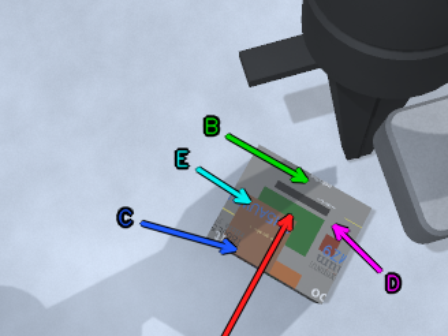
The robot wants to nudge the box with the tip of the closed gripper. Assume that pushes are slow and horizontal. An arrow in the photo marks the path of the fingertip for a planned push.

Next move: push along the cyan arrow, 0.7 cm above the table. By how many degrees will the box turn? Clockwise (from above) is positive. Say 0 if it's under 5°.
0
